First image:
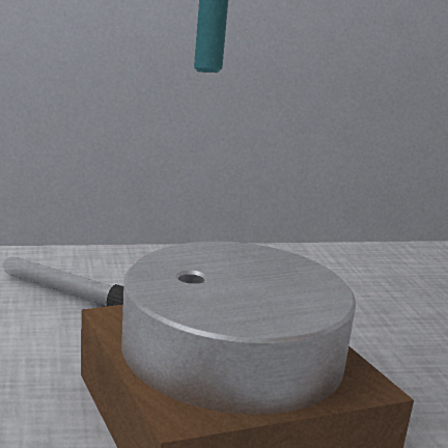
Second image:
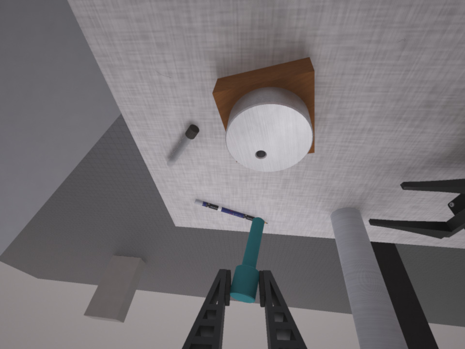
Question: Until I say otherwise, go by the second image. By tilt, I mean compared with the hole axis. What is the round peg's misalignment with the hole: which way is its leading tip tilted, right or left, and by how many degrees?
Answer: Right, 9 degrees
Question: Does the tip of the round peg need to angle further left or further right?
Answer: Further left
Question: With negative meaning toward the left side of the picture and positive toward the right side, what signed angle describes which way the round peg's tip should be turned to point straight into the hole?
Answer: -9°
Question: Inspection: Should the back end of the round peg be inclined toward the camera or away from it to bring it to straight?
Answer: The back end should be inclined 3° away from the camera.
